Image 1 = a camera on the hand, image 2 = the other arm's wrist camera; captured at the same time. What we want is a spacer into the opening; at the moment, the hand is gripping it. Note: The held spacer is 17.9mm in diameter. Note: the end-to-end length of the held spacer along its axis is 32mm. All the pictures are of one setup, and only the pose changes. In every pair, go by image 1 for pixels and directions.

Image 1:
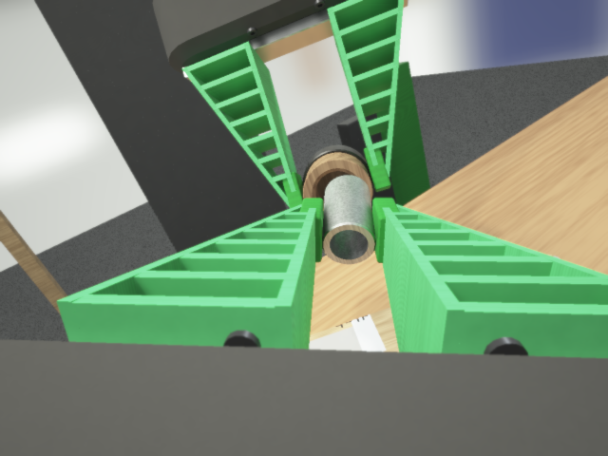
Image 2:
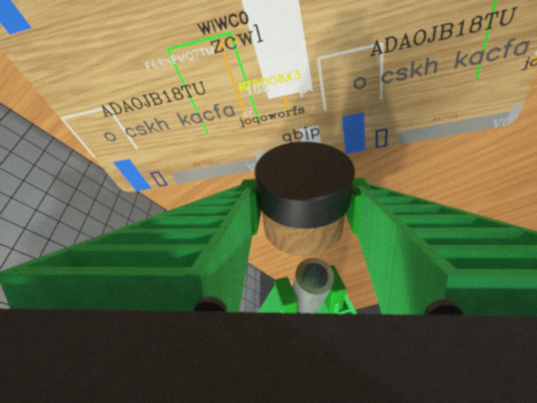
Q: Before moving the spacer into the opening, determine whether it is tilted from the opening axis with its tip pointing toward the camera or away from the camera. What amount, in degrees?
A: 15 deg toward

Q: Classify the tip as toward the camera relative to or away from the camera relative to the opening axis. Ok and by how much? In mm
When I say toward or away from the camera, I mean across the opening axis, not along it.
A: 7.1 mm toward

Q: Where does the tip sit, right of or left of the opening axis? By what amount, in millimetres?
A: 4.1 mm right

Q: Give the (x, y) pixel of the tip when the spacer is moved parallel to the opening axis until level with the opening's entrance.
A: (345, 178)

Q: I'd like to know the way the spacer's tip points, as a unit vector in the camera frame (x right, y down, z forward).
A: [0.08, -0.59, 0.80]

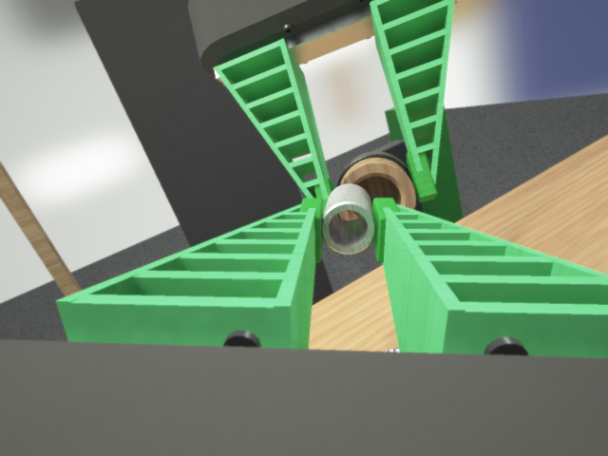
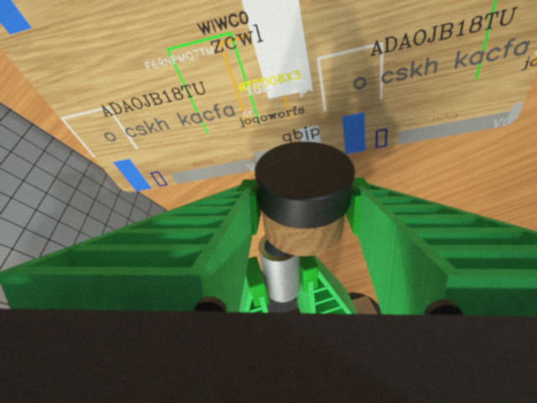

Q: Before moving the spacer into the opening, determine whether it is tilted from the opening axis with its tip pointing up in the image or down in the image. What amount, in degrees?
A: 0 deg

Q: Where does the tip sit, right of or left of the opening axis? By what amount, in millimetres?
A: 10.9 mm left

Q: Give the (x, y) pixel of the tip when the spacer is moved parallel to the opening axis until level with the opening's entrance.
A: (349, 200)

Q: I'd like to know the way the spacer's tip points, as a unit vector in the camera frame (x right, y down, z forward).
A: [0.12, -0.30, 0.95]
